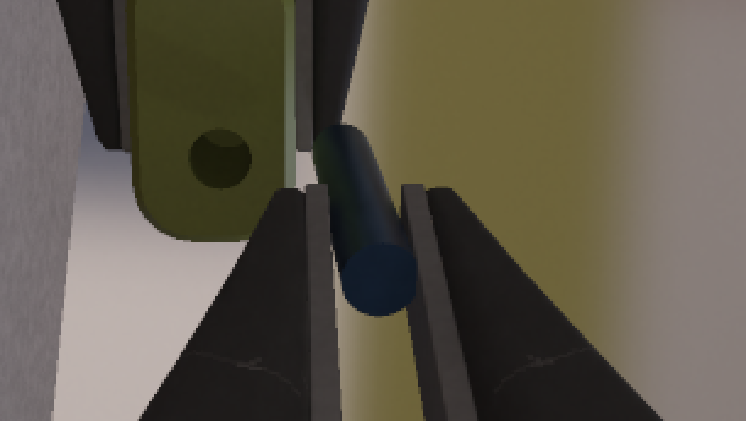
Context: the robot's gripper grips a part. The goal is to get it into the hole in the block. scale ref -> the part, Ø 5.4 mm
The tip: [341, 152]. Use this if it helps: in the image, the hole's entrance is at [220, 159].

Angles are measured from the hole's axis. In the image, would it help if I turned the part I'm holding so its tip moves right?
Yes

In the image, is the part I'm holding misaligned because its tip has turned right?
No

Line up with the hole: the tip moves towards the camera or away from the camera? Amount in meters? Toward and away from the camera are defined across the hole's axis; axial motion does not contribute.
Away, 0.0017 m

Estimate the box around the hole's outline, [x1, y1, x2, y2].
[188, 129, 251, 188]

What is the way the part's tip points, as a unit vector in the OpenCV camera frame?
[0.00, -0.27, 0.96]

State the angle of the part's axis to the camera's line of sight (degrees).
18 deg

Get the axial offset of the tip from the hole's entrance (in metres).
0.0023 m

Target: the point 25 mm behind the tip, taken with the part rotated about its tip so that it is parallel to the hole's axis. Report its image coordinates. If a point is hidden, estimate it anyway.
[354, 253]

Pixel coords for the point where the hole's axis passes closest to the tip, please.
[218, 166]

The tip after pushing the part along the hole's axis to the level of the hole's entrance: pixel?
[340, 145]
